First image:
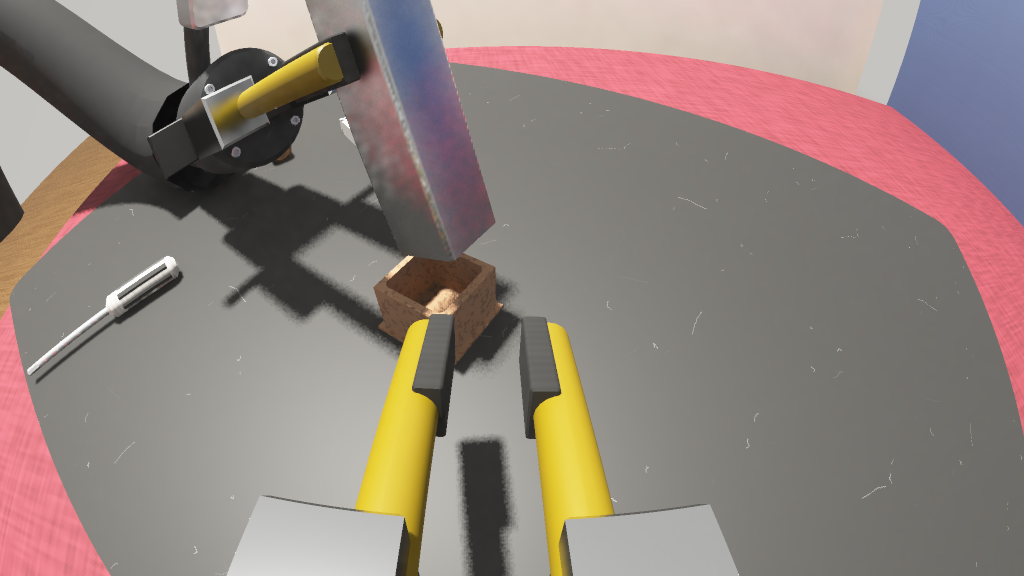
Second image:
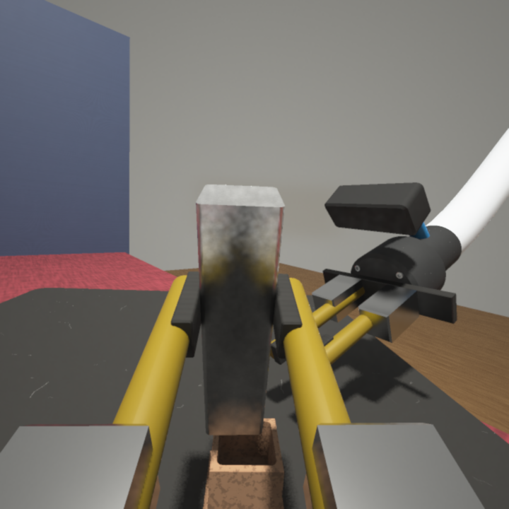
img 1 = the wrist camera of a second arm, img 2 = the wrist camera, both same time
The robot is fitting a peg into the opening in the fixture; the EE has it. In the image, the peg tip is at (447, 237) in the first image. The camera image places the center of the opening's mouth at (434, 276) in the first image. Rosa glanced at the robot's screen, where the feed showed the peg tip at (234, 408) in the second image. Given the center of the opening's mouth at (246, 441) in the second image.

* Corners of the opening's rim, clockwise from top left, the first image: (383, 284), (428, 243), (484, 267), (441, 315)
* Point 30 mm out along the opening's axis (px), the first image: (423, 205)
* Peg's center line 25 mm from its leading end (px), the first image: (423, 168)
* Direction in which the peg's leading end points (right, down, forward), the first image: [0.23, 0.79, 0.57]
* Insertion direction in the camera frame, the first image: [-0.02, 0.69, 0.73]
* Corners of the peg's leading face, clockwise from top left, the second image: (211, 385), (259, 385), (262, 434), (205, 435)
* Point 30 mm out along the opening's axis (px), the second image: (250, 381)
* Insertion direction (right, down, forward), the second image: [-0.06, 0.99, 0.14]
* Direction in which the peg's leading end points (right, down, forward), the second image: [-0.05, 0.90, 0.44]
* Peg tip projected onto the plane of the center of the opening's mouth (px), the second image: (233, 436)
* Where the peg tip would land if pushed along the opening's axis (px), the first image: (451, 268)

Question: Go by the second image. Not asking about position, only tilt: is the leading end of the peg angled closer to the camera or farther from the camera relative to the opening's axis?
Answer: Farther

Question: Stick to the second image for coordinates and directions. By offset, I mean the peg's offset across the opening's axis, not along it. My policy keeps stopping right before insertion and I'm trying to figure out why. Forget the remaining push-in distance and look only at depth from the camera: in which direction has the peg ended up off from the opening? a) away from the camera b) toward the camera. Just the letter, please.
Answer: a

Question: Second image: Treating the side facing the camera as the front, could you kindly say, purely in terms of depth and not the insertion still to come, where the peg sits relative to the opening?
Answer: Behind it

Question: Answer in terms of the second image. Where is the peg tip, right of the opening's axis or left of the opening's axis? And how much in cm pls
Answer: 0.62 cm left
